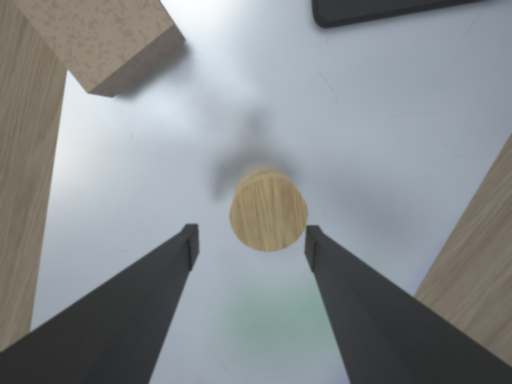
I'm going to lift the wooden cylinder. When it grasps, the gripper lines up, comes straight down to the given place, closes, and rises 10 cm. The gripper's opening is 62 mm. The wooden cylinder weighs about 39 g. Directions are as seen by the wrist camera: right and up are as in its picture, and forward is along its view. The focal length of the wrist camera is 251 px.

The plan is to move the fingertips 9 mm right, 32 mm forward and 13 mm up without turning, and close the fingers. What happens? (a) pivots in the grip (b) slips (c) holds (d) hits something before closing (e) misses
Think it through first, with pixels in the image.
Open fingertips: [222, 211] and [309, 212]
Their height above the table: 16 mm
Way in: clear.
The fingers overlap it by 17 mm from their tips.
Width at the pads: 50 mm
Once gripped, the pads press on it head-on.
Weight: about 39 g
Center of mass: [267, 208], 3 mm horizontally from the middle of where it's gripped
The pads can hold that.
Answer: c

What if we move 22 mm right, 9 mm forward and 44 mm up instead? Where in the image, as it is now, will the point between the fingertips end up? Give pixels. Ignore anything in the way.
[287, 166]

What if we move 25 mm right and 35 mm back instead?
[307, 253]

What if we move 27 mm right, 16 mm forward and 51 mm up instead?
[294, 155]

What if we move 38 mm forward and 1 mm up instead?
[253, 228]

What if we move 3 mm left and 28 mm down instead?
[247, 287]
